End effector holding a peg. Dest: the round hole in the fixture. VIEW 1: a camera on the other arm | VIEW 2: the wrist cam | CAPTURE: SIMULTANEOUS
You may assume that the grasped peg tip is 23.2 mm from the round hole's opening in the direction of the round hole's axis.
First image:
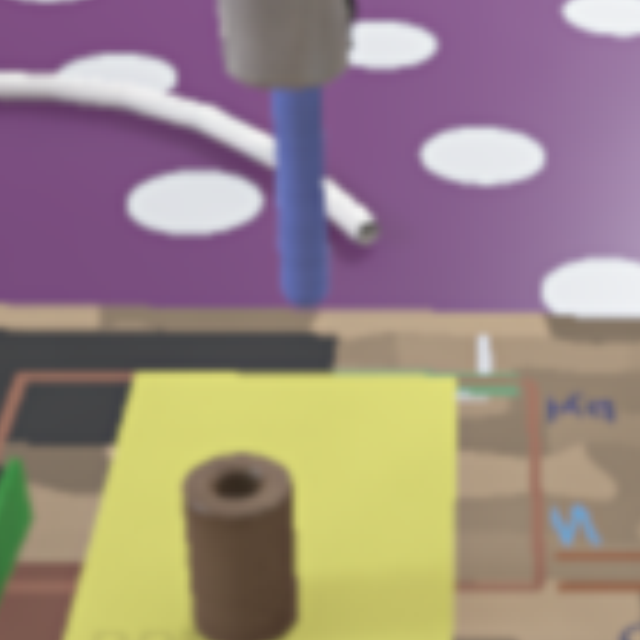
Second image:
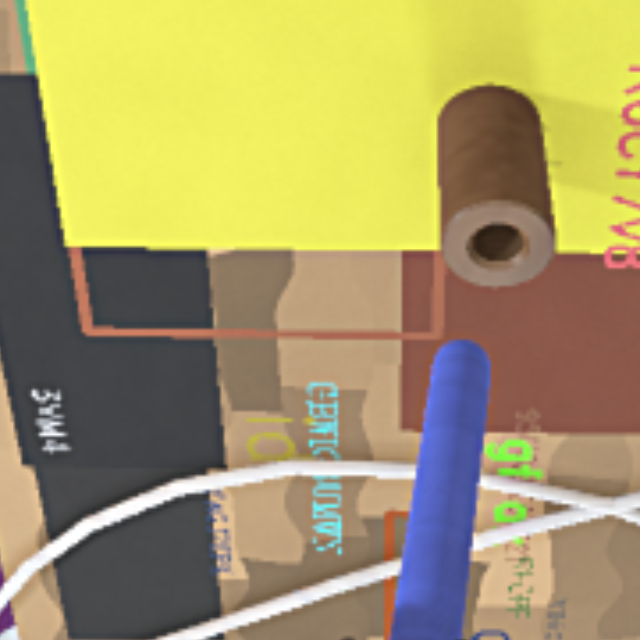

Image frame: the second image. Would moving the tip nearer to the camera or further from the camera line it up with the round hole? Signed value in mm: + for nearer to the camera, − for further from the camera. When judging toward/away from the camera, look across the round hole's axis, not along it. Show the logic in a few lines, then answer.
The second image: tip at [465, 346], round hole at [498, 246]
The first image: tip at [306, 306], round hole at [237, 481]
Let g be the gap along the axis, d the offset away from the second image's camera, and s the offset to the right in the second image
s ≈ -4.3 mm
In the second image it looks 9.5 mm out along the axis: 0.7 g + 0.71 d + 0.01 s = 9.5
In the first image it looks 9.8 mm across the axis (right is positive): -1.0 d - 0.06 s = 9.8
Solving: g = 23.3 mm, d = -9.5 mm
Answer: -9.5
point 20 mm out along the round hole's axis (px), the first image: [227, 349]
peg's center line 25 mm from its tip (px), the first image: [297, 110]
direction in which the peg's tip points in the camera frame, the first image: [-0.04, 0.90, 0.43]
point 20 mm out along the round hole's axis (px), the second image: [509, 383]
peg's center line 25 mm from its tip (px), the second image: [433, 581]
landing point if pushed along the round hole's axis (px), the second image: [457, 187]
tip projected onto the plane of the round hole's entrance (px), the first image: [313, 459]
